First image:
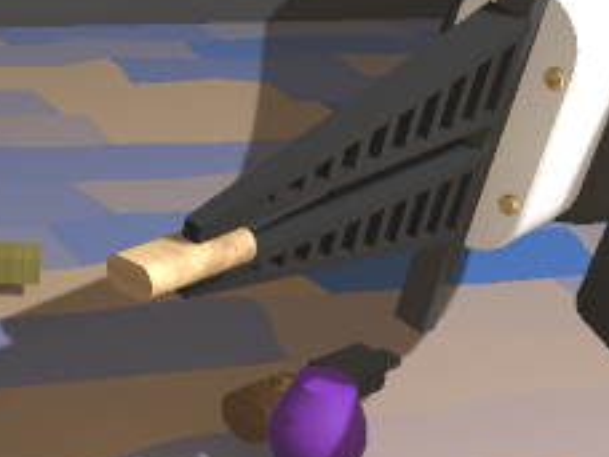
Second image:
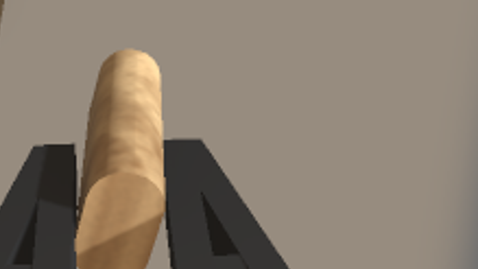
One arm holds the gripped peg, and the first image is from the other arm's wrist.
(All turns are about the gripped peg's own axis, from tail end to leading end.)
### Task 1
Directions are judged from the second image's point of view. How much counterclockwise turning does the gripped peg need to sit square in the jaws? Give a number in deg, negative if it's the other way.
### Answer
16
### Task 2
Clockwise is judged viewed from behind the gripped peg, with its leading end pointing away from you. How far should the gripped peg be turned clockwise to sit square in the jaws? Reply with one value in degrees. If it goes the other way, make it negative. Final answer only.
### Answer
-16
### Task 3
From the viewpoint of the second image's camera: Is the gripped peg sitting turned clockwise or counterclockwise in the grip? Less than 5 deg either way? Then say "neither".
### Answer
Clockwise
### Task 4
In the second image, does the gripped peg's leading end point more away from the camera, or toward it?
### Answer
Away
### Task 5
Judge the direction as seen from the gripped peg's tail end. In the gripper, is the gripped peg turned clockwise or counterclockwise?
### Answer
Clockwise
